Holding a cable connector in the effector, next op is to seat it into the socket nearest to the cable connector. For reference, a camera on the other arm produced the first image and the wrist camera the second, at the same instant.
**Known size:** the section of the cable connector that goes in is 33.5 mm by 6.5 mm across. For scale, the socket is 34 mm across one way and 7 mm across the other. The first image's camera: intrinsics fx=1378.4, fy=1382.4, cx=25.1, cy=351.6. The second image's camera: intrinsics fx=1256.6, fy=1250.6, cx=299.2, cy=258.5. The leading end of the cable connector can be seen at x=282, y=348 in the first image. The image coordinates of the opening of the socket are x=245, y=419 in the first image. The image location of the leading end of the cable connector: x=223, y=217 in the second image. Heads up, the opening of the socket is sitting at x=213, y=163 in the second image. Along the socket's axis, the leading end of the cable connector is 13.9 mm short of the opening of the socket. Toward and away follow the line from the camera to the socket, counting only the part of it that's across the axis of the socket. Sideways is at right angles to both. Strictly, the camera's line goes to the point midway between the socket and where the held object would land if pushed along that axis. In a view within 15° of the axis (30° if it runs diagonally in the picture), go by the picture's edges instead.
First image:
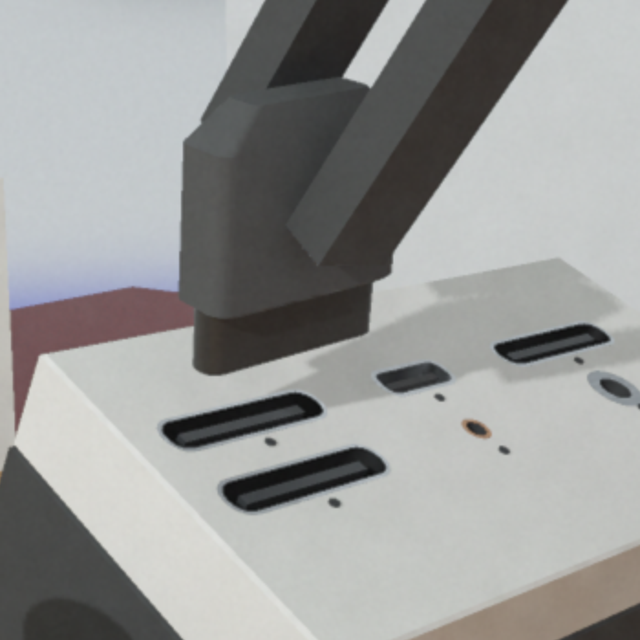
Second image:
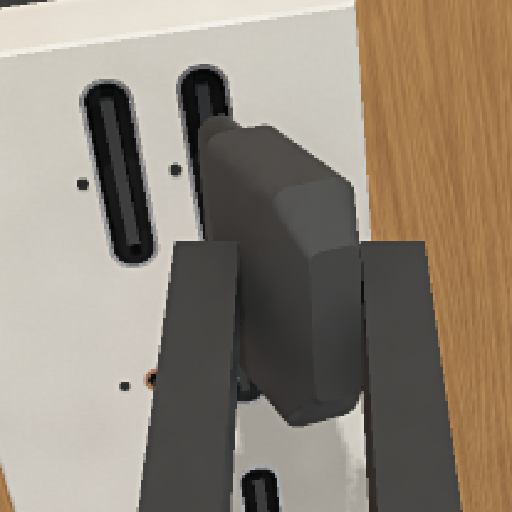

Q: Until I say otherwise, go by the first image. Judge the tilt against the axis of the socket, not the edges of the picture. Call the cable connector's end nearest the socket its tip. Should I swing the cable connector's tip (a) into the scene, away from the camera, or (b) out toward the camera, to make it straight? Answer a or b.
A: a
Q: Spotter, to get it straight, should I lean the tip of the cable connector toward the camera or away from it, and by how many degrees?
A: Away from the camera, 4.2°
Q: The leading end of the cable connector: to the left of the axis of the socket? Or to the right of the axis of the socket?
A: right
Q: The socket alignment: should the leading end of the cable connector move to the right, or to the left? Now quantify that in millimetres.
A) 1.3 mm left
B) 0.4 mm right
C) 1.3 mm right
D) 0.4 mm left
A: A
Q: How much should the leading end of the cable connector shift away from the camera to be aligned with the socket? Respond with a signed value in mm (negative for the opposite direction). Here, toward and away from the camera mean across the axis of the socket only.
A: -1.8
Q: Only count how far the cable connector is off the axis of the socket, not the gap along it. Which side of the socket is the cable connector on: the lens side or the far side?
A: the far side
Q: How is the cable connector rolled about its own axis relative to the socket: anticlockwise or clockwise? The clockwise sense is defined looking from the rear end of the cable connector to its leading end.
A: clockwise
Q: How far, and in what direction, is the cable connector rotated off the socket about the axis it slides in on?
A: 4.7 degrees clockwise
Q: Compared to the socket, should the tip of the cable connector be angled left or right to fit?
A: Left.
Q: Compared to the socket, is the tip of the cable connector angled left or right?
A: Right.
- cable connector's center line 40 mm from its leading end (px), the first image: x=299, y=99
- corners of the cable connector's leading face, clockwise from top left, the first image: x=185, y=364, x=348, y=319, x=376, y=332, x=210, y=379
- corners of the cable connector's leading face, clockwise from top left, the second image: x=195, y=119, x=236, y=112, x=249, y=307, x=211, y=315
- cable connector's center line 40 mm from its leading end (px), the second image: x=333, y=321
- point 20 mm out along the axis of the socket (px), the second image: x=226, y=224
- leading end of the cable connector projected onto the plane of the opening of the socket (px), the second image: x=214, y=175
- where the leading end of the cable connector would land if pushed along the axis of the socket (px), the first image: x=254, y=416
